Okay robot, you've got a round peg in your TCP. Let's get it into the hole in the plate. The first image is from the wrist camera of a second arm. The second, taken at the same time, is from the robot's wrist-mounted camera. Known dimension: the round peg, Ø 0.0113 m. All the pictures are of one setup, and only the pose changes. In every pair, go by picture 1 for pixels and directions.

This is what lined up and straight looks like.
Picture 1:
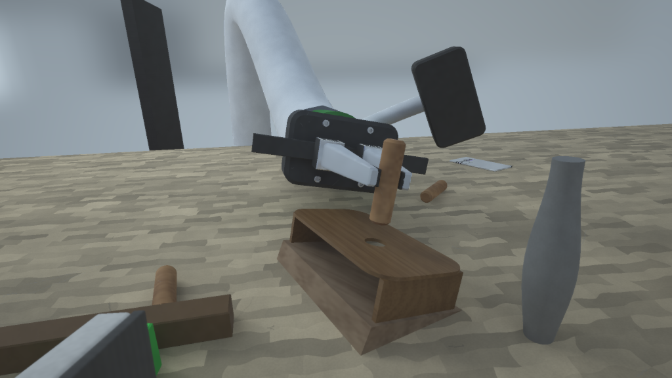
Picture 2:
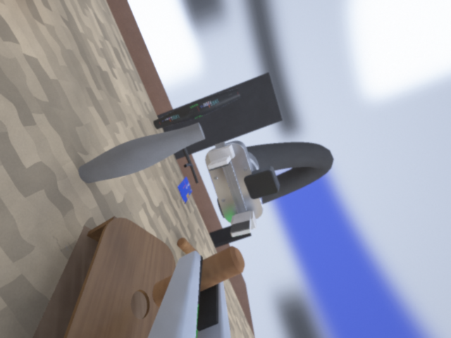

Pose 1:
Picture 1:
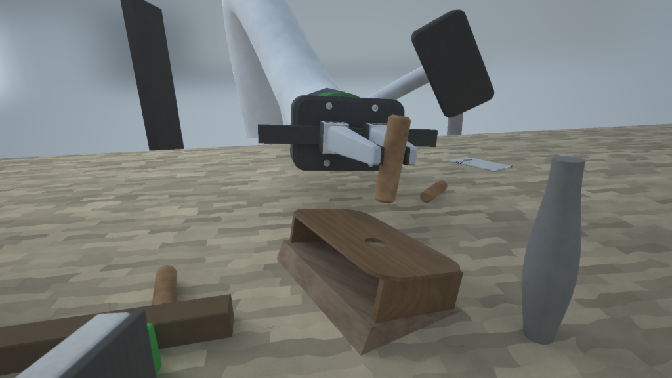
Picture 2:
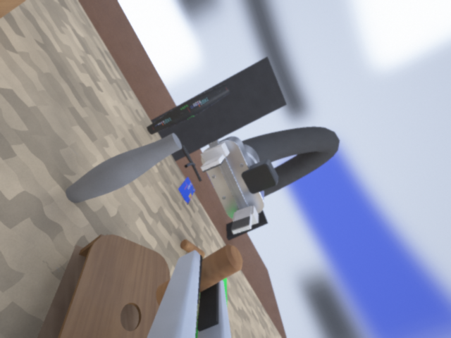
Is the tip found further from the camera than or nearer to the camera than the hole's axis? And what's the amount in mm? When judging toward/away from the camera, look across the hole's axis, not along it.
nearer, 0.2 mm
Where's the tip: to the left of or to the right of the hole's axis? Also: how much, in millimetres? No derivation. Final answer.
right, 0.1 mm
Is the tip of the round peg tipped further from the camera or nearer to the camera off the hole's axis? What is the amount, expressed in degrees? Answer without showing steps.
0°
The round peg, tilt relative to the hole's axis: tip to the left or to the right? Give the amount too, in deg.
0°
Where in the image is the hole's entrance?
(375, 242)
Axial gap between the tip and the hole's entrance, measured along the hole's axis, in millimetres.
22.7 mm

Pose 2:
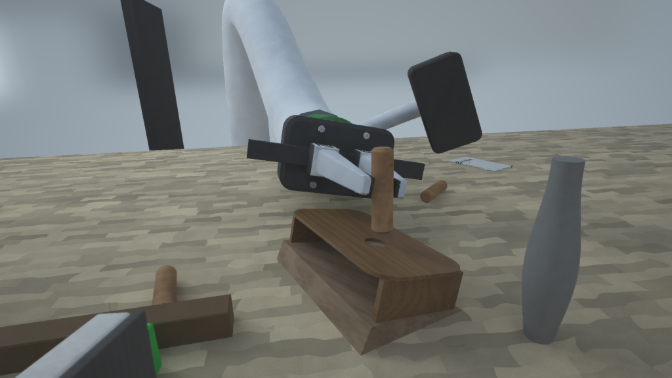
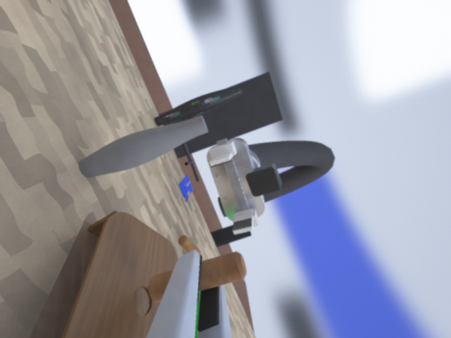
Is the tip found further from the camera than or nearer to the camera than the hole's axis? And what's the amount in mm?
nearer, 1.0 mm
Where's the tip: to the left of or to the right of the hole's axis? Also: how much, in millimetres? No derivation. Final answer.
right, 2.3 mm
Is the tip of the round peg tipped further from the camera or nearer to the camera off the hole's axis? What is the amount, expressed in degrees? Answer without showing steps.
further, 4°
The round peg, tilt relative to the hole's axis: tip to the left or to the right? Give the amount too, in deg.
right, 10°
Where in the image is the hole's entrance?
(375, 242)
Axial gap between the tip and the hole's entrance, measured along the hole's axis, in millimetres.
6.8 mm

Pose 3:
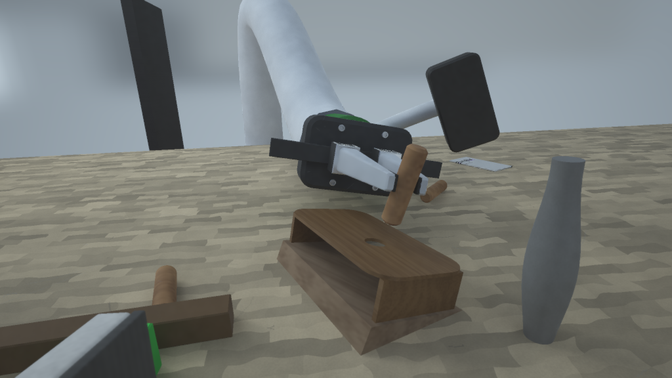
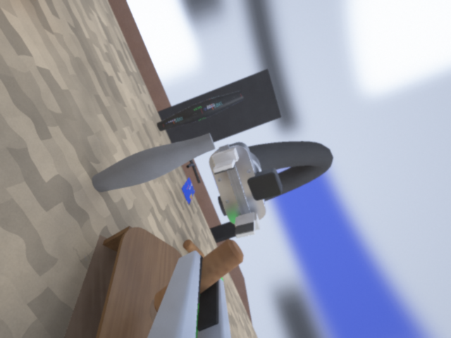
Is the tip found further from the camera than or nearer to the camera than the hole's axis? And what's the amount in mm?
further, 8.8 mm
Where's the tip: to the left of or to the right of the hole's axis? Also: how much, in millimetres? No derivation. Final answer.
right, 5.6 mm
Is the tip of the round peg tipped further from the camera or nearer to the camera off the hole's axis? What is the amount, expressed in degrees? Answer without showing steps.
further, 8°
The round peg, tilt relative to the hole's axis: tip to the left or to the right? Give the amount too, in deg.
left, 8°
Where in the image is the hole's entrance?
(375, 242)
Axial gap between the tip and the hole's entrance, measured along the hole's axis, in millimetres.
10.2 mm

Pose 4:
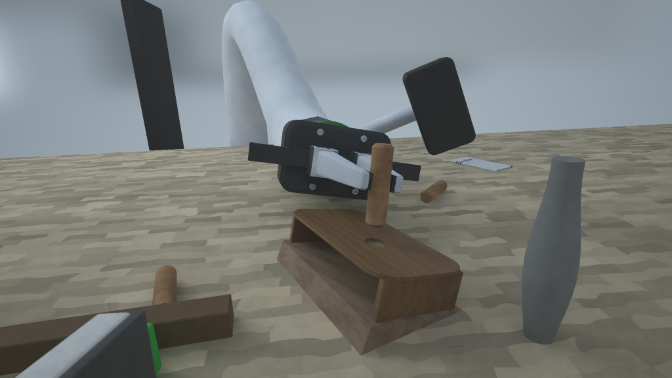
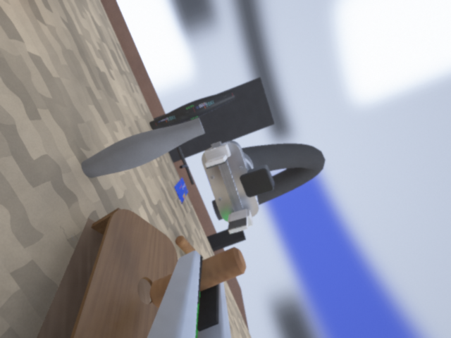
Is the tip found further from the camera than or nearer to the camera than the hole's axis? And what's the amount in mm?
further, 5.8 mm
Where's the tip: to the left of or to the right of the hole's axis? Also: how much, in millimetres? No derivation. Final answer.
left, 1.9 mm
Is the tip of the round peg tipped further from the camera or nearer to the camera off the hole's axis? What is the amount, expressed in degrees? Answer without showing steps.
further, 2°
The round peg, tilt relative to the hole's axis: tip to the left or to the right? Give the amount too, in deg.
right, 5°
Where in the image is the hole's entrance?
(375, 242)
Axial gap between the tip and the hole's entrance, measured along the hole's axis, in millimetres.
7.7 mm
